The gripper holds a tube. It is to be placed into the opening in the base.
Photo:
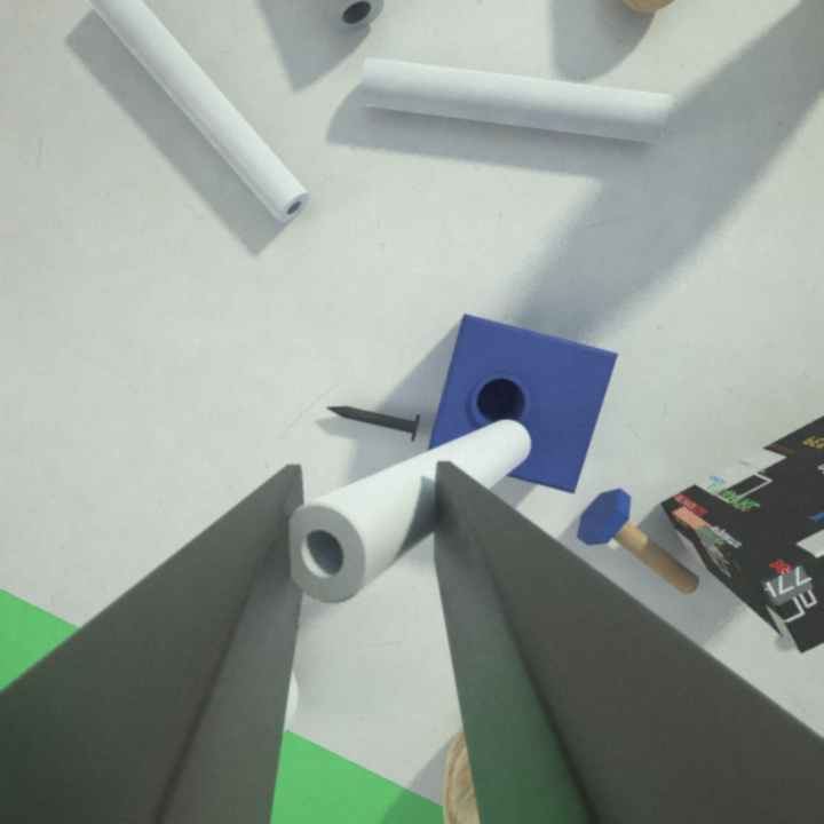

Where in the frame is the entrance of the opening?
(500, 402)
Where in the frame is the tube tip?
(507, 443)
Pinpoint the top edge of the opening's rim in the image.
(501, 378)
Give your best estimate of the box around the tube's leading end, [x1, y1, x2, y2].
[484, 420, 530, 466]
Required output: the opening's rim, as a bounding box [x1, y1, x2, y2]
[476, 378, 525, 425]
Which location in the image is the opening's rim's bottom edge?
(500, 426)
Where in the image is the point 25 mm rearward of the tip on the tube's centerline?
(477, 460)
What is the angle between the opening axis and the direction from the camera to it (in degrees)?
8°
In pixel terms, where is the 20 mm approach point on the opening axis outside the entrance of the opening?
(508, 412)
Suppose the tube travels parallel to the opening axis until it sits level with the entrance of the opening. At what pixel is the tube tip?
(505, 440)
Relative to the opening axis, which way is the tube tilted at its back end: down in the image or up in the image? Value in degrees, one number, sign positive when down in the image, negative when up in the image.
-1
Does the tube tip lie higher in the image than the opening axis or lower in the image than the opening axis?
Lower
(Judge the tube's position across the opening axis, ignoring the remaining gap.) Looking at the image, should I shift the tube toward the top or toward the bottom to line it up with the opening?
Shift it toward the top of the image.
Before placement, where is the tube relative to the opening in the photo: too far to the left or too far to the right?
It's too far to the right.
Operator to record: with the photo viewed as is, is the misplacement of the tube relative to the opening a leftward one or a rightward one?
Rightward
